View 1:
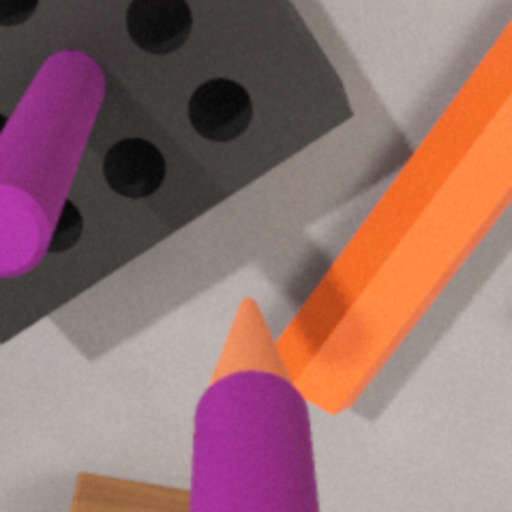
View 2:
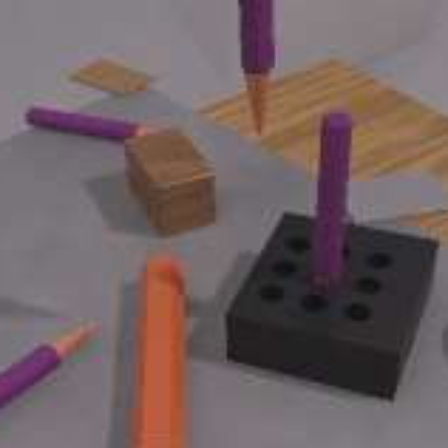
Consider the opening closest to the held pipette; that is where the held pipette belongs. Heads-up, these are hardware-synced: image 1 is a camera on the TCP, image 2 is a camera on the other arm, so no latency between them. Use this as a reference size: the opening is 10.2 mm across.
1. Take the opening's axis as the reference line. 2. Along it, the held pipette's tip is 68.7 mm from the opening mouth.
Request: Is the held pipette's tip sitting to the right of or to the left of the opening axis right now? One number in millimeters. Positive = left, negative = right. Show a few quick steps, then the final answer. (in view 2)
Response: Tip at (259, 133), opening at (271, 293)
Gap along the axis ≈ 68.7 mm
Pushed straight in, it lands at (258, 292)
Its miss has a component of 13.0 px left
Scale that way ≈ 2.61 px/mm
Offset = 13.0 / 2.61 = 5.0 mm
Answer: 5.0
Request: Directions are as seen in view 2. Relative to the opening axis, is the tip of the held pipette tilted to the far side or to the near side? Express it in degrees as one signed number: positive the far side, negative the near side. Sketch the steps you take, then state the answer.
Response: If it were straight, the held pipette would be seen about 61° from end-on
It's seen about 63° from end-on
Its rear end leans 63 - 61 = 2° to the far side, so its tip points to the near side
Answer: -2
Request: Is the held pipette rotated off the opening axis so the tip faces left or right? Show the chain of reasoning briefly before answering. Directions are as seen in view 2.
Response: Tip at (259, 133)
30 mm back along its center line: (257, 45)
If it were straight, that would be at (260, 47)
The difference has a component of 2.8 px left
At about 3.22 px/mm, that's 2.8 / 3.22 = 0.9 mm
Its rear end leans asin(0.9 / 30) = 2° that way, so its tip points right
Answer: Right
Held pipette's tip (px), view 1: (248, 305)
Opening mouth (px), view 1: (220, 110)
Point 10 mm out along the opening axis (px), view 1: (219, 127)
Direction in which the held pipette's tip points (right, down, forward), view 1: [0.04, -0.48, 0.88]
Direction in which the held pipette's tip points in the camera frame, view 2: [0.09, 0.77, 0.63]
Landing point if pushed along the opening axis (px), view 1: (242, 133)
